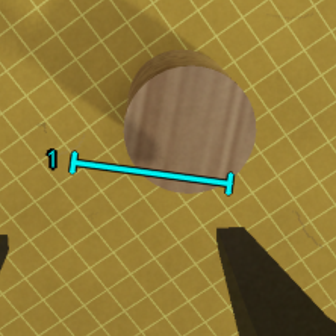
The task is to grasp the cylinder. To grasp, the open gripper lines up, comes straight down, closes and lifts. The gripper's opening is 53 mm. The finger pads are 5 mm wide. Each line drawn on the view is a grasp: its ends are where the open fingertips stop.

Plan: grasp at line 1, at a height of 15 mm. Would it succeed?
No.
